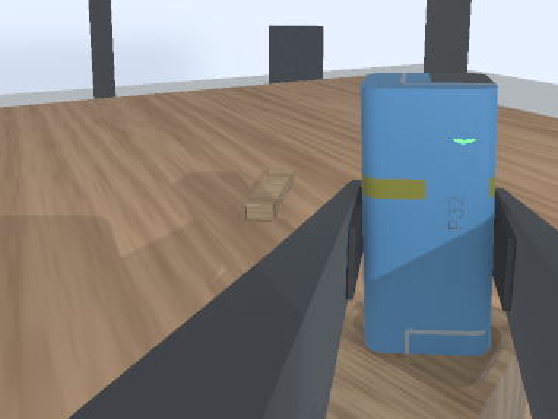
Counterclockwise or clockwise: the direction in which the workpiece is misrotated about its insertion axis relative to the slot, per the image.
counterclockwise
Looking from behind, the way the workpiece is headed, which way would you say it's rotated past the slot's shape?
Counterclockwise.
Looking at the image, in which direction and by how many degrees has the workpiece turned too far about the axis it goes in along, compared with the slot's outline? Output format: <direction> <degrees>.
counterclockwise 32
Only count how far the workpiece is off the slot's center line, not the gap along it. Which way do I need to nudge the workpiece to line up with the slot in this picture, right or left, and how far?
Right, 1 mm
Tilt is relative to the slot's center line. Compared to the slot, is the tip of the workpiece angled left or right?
Right.
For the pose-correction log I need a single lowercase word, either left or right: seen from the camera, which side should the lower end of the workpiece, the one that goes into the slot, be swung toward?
left
